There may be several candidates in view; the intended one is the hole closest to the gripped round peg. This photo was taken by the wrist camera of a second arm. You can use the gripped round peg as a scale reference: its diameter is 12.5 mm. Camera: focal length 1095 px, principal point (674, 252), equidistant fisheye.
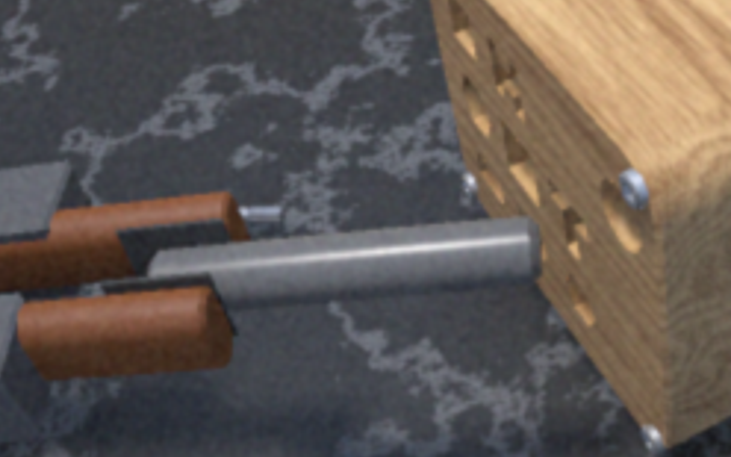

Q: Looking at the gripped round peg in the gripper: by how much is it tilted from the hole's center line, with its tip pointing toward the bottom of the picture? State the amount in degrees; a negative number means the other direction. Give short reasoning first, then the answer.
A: Tip at (540, 249)
50 mm back along its center line: (273, 273)
If it were straight, that would be at (286, 367)
The difference has a component of 94.0 px toward the top of the picture
At about 5.62 px/mm, that's 94.0 / 5.62 = 16.7 mm
Its back end leans asin(16.7 / 50) = 20° that way, so its tip points toward the bottom of the picture
Answer: 20

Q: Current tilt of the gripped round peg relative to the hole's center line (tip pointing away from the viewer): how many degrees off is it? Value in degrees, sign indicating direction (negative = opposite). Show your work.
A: If it were straight, the gripped round peg would be seen about 76° from end-on
It's seen about 93° from end-on
Its back end leans 93 - 76 = 17° away from the viewer, so its tip points toward the viewer
Answer: -17

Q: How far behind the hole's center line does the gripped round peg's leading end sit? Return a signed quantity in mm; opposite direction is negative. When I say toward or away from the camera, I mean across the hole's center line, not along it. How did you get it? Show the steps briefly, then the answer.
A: Tip at (540, 249), hole at (620, 216)
Gap along the axis ≈ 14.1 mm
Pushed straight in, it lands at (608, 218)
Its miss has a component of 11.5 px away from the viewer
Scale that way ≈ 1.69 px/mm
Offset = 11.5 / 1.69 = 6.8 mm
Answer: 6.8

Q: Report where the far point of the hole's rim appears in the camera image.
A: (609, 221)

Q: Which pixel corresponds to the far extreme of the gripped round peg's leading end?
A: (542, 251)

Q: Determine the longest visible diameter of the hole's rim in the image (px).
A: 81 px

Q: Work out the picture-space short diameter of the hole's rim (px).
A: 25 px

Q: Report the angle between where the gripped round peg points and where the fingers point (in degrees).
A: 0°

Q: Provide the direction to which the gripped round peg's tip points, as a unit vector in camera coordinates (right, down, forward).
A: [0.99, -0.09, 0.07]
